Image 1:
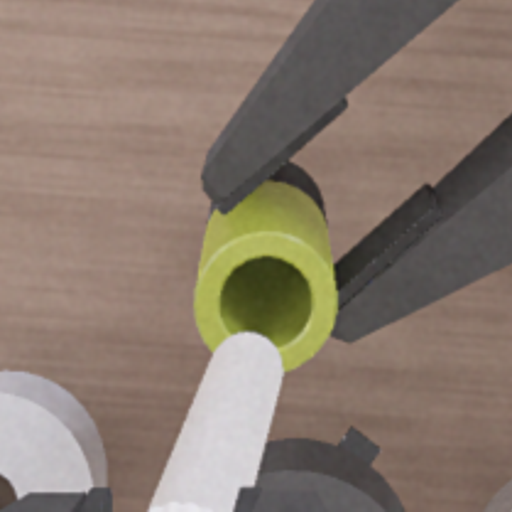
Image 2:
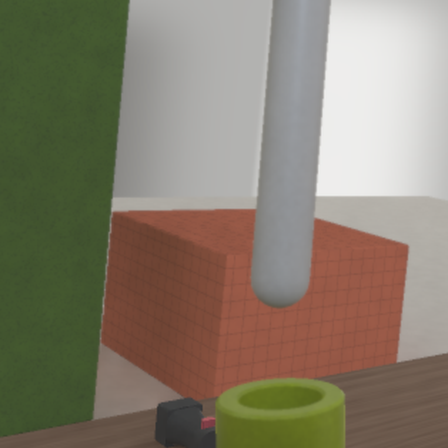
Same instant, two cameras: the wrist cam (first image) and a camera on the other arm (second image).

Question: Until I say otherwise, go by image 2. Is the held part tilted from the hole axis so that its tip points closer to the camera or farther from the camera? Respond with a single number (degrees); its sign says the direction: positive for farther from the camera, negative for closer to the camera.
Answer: -3
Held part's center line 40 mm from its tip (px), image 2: (300, 21)
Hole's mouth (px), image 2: (281, 395)
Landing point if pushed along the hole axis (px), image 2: (278, 388)

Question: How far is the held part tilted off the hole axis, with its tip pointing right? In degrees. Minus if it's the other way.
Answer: -5

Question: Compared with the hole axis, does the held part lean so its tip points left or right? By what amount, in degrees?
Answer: Left, 5°
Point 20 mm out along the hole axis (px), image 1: (264, 361)
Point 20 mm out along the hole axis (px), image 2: (280, 247)
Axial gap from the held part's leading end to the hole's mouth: 11.3 mm
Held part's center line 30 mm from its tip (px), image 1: (212, 469)
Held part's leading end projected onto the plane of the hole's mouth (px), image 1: (251, 326)
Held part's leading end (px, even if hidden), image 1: (250, 359)
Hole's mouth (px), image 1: (265, 304)
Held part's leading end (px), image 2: (278, 307)

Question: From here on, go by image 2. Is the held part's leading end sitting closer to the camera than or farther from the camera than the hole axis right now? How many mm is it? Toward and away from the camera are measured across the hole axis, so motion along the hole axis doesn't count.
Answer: Farther, 3.2 mm

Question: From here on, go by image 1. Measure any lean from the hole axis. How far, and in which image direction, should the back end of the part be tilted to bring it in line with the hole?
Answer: 6° to the right

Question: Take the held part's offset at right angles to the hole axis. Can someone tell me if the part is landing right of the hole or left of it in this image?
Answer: It's landing left of it.

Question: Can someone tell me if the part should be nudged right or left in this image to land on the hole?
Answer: It should be nudged right.
